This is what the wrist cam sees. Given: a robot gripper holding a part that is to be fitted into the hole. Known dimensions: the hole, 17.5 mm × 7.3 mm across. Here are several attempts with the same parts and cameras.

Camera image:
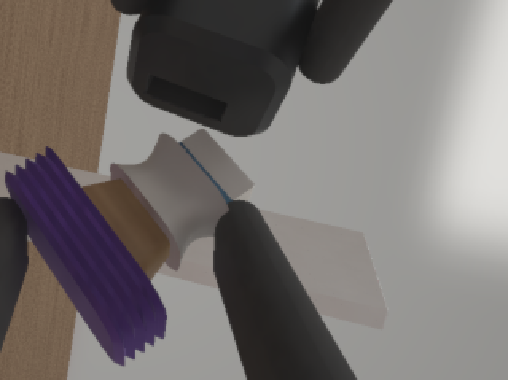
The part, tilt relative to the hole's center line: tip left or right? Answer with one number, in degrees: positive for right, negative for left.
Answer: 33
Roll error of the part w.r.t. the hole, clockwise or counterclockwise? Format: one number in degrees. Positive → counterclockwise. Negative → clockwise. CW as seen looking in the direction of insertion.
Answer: 5
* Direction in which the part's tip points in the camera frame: [0.83, -0.50, 0.24]

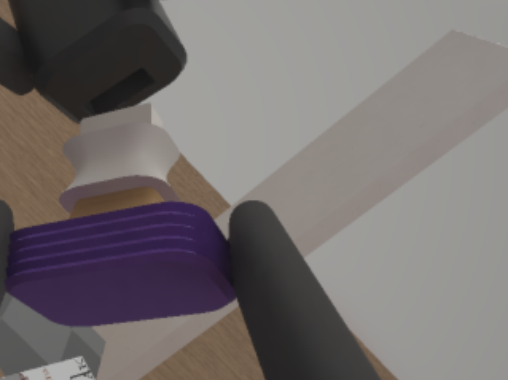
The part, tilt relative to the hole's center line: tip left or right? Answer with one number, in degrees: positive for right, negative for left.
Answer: 18
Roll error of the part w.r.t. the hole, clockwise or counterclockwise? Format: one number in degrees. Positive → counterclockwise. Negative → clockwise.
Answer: -6
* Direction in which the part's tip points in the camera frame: [0.03, -0.83, 0.55]

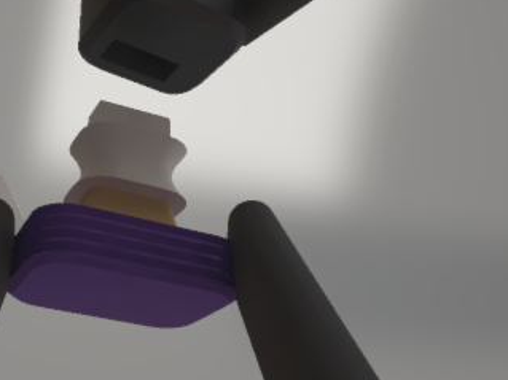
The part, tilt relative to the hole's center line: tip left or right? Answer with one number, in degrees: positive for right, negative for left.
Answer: 3
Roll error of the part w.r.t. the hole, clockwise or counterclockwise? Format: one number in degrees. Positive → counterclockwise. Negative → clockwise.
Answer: 9
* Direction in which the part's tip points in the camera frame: [0.08, -0.85, 0.51]

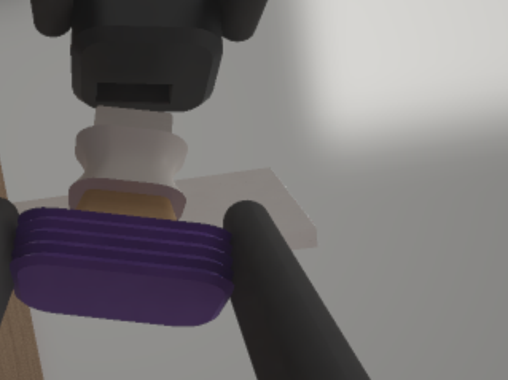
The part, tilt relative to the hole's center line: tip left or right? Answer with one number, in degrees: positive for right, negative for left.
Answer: 4
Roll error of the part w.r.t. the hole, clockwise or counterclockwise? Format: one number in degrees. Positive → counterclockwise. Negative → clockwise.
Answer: -2
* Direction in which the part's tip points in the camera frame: [0.10, -0.84, 0.53]

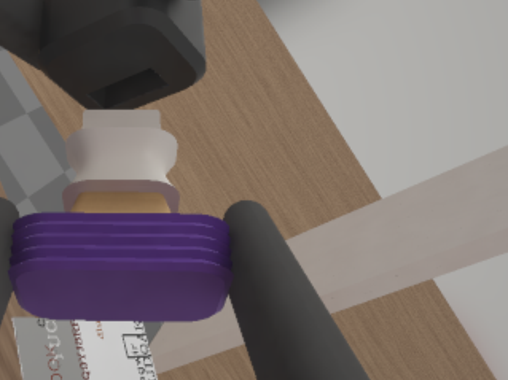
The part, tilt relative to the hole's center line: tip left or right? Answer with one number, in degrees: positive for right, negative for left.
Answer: 0
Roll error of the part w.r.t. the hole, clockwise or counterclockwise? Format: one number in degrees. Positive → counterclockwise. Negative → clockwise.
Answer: -33
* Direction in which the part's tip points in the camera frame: [0.03, -0.83, 0.55]

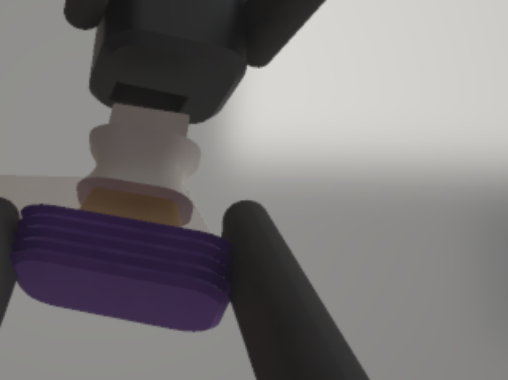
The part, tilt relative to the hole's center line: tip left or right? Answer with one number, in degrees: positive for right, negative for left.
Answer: 6
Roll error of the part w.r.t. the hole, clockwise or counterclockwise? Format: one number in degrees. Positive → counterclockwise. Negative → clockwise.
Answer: 13
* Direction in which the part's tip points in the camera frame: [0.20, -0.85, 0.49]
